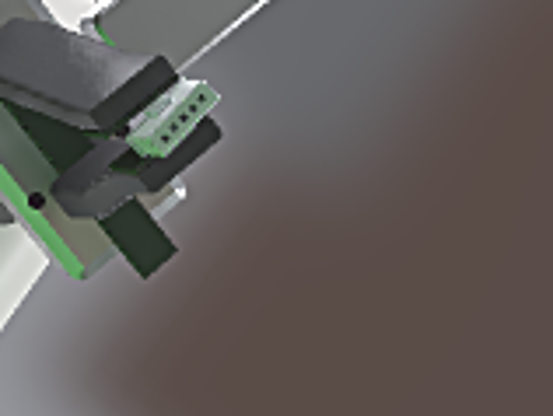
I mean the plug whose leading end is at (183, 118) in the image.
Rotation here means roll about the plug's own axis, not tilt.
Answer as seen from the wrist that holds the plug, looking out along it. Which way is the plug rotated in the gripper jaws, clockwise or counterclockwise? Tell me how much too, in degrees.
Clockwise, 7°
